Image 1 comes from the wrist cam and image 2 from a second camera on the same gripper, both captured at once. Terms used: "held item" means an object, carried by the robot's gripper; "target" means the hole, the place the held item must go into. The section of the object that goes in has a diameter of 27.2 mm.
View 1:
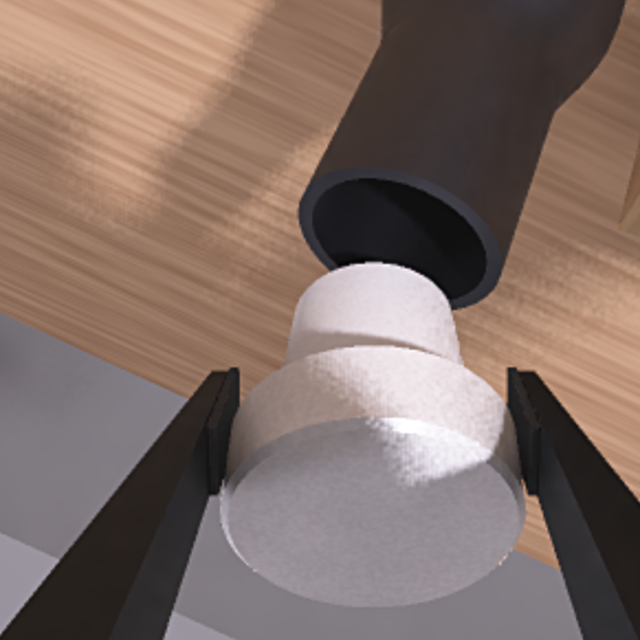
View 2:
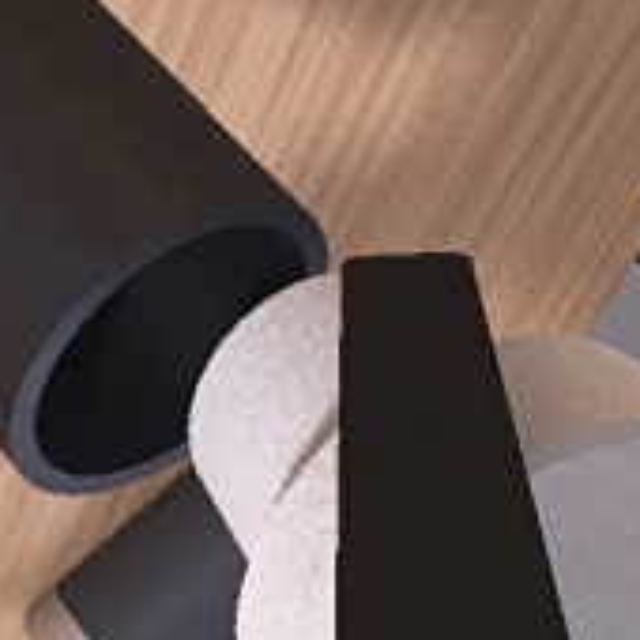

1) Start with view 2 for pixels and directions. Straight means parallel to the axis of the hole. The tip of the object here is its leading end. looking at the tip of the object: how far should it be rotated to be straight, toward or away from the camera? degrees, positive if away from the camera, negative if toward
-22°

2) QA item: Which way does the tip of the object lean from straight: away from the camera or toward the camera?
The tip leans 22° away from the camera.

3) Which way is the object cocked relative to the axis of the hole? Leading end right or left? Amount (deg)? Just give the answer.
right, 1°

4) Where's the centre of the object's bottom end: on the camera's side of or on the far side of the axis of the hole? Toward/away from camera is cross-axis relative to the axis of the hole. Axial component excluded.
far side

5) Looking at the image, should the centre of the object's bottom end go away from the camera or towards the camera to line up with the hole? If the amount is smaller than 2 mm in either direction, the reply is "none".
towards

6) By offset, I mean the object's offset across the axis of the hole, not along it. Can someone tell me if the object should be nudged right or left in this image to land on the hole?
It should be nudged left.
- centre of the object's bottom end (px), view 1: [373, 323]
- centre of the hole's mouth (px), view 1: [397, 243]
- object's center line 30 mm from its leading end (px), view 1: [373, 484]
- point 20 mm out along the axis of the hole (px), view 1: [353, 349]
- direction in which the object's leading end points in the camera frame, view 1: [0.00, -0.62, 0.79]
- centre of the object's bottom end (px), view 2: [321, 399]
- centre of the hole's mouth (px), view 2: [176, 354]
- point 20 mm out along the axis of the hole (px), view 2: [323, 521]
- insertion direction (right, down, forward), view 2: [-0.62, -0.67, 0.41]
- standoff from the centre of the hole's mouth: 9.8 mm
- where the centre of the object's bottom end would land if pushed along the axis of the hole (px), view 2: [250, 323]
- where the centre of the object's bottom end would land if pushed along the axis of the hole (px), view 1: [393, 274]

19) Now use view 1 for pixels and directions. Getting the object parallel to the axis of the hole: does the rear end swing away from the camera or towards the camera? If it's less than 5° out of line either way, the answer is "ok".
away

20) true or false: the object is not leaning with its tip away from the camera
false
